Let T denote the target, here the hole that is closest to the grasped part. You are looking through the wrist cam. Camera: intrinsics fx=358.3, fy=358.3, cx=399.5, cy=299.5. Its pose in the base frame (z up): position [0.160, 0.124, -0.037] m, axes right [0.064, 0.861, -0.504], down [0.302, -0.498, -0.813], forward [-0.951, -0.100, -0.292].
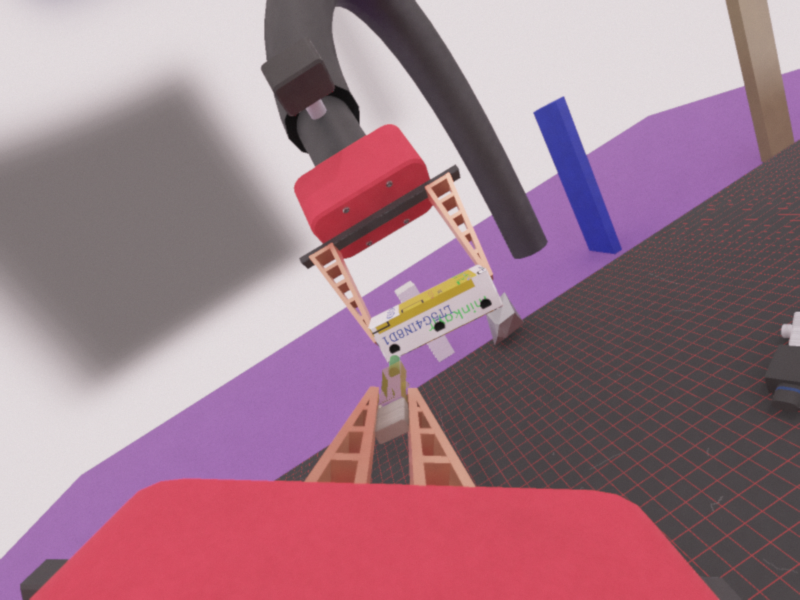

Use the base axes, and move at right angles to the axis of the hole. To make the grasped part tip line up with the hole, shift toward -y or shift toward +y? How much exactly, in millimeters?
0.0 mm
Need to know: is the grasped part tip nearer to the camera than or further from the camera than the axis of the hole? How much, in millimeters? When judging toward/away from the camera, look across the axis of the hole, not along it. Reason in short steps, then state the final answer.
Tip at (394, 359), hole at (394, 349)
Gap along the axis ≈ 16.1 mm
Pushed straight in, it lands at (395, 349)
Its miss has a component of 0.5 px further from the camera
Scale that way ≈ 1.61 px/mm
Offset = 0.5 / 1.61 = 0.3 mm
Answer: further, 0.3 mm
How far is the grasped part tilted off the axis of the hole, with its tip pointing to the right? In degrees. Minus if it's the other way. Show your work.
Tip at (394, 359)
50 mm back along its center line: (393, 404)
If it were straight, that would be at (393, 404)
The difference has a component of 0.1 px to the left
At about 2.44 px/mm, that's 0.1 / 2.44 = 0.0 mm
Its rear end leans asin(0.0 / 50) = 0° that way
Answer: 0
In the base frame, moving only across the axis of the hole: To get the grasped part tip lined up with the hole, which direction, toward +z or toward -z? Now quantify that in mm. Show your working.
Move to the right ≈ -0.2 mm, along [0.07, 0.84, -0.54]
Move further from the camera ≈ -0.3 mm, along [0.10, -0.54, -0.84]
z: -0.2 × -0.54 + -0.3 × -0.84 = 0.4 mm
Answer: +z, 0.4 mm
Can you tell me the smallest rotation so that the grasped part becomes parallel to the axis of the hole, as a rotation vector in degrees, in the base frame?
[0, 0, 0]
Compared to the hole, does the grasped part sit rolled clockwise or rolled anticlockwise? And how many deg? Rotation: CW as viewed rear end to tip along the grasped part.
0 degrees
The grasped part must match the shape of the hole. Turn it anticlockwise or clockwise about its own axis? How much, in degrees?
0 degrees
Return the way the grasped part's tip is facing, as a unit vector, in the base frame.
[-0.99, 0.00, -0.12]
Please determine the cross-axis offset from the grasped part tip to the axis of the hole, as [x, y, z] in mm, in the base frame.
[0.0, 0.0, 0.4]
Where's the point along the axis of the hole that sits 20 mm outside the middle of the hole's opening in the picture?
(394, 361)
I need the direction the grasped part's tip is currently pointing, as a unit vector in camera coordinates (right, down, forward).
[0.00, -0.20, 0.98]
